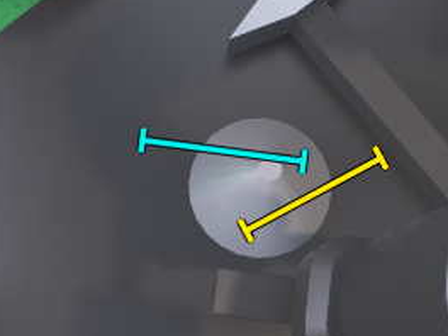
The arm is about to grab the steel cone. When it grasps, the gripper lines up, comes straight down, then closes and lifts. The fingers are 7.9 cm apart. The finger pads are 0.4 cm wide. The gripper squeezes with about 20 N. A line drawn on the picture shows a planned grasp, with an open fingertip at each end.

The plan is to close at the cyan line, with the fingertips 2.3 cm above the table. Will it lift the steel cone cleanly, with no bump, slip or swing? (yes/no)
no
